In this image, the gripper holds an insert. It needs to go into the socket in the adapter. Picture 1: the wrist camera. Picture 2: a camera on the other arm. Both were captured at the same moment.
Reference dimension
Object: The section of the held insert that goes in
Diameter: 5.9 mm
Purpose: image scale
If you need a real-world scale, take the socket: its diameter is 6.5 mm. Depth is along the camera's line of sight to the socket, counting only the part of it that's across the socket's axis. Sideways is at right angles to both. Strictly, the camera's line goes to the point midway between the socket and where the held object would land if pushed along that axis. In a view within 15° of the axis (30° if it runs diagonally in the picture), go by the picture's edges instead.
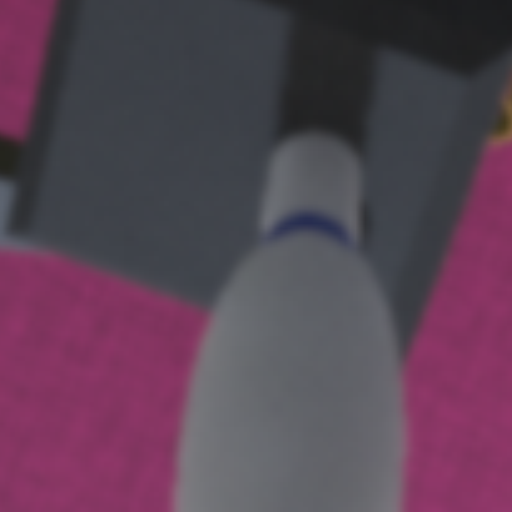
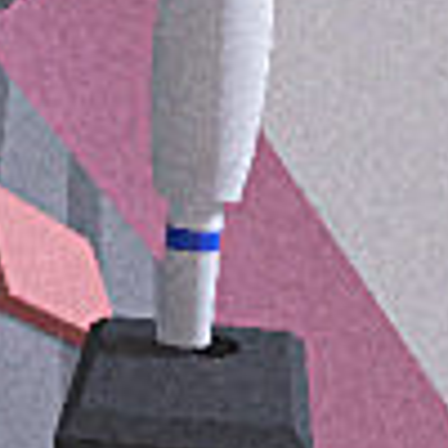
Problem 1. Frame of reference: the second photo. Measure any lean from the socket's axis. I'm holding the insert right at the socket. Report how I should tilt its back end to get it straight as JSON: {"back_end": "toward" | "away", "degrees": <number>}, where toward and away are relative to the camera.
{"back_end": "toward", "degrees": 11}
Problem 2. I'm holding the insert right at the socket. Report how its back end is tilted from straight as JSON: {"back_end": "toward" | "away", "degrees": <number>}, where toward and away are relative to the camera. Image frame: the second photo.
{"back_end": "away", "degrees": 11}
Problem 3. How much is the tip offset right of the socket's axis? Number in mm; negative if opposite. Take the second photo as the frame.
-3.2
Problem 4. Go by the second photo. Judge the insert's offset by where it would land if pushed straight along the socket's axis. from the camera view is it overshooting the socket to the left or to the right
to the left
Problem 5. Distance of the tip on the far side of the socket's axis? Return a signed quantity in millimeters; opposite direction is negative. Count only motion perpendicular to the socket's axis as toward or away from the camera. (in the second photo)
-1.1
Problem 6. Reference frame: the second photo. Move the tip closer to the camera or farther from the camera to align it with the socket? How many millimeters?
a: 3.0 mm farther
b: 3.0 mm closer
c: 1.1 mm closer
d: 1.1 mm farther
d
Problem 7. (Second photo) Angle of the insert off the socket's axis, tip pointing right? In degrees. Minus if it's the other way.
-1
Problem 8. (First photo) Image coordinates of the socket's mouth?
(320, 218)
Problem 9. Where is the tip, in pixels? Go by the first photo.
(315, 173)
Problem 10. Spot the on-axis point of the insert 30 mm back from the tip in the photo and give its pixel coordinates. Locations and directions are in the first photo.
(294, 433)
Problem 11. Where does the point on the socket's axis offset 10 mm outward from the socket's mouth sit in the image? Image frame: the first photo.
(285, 286)
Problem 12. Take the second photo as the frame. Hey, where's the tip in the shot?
(182, 341)
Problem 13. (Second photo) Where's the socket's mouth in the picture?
(211, 344)
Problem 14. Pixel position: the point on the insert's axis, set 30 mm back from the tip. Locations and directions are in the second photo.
(209, 64)
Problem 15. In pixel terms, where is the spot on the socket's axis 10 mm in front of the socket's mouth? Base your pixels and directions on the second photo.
(219, 260)
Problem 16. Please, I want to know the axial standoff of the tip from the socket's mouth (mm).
0.6 mm
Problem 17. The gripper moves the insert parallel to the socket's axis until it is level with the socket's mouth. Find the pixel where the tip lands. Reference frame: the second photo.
(182, 346)
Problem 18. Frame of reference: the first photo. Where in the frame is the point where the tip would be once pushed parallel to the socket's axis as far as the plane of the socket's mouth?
(317, 169)
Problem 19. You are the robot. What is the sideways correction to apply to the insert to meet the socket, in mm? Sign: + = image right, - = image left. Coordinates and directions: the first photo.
+1.6 mm
